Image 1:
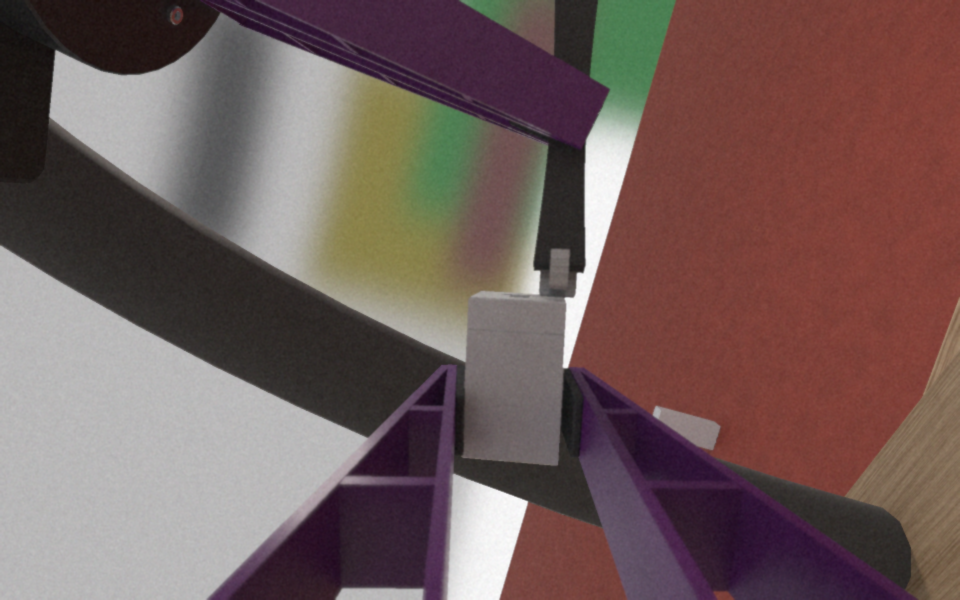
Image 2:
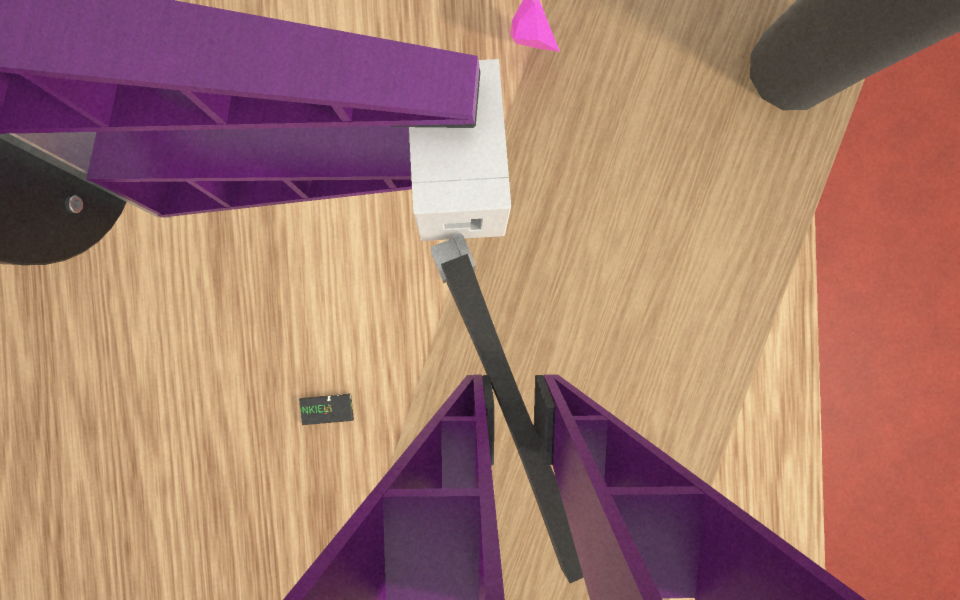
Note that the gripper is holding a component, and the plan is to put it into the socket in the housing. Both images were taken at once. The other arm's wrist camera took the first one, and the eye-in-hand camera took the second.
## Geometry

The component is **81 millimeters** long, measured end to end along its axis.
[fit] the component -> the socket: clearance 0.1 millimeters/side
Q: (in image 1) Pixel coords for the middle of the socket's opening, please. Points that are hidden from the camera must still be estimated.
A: (519, 296)

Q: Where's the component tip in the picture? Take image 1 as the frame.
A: (557, 293)

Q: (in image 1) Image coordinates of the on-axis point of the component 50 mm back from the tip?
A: (570, 89)

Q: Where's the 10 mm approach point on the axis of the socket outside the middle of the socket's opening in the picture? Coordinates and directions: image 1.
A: (522, 252)

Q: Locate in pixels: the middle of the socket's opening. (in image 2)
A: (462, 225)

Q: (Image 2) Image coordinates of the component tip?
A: (445, 243)

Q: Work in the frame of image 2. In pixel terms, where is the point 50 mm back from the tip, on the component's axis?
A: (525, 438)

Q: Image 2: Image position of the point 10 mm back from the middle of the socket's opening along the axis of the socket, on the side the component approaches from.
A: (465, 268)

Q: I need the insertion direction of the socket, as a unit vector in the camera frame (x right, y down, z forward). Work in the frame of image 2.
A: [-0.07, -0.98, 0.18]

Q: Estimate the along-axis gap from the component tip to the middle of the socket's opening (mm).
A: 1.3 mm

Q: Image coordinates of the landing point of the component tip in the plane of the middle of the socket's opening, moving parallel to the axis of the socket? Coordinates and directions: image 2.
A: (445, 237)

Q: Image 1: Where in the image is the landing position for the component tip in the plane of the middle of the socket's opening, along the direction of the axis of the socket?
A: (557, 299)

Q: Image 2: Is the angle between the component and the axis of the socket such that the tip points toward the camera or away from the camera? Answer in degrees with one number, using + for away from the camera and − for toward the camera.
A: -1

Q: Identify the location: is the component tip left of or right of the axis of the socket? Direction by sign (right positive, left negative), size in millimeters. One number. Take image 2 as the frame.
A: -4.2

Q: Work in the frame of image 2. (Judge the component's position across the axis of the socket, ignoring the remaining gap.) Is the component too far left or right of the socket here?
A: left

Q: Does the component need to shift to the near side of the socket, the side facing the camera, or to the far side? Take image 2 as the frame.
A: near

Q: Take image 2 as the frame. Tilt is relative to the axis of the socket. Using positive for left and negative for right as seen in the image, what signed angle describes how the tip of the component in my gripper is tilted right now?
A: 18°

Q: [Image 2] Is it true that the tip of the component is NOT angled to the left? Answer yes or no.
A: no

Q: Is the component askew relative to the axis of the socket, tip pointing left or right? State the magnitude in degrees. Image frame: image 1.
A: left, 1 deg

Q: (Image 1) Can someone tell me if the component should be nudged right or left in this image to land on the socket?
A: It should be nudged left.

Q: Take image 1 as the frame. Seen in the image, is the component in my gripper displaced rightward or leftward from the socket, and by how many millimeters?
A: Rightward, 8.3 mm
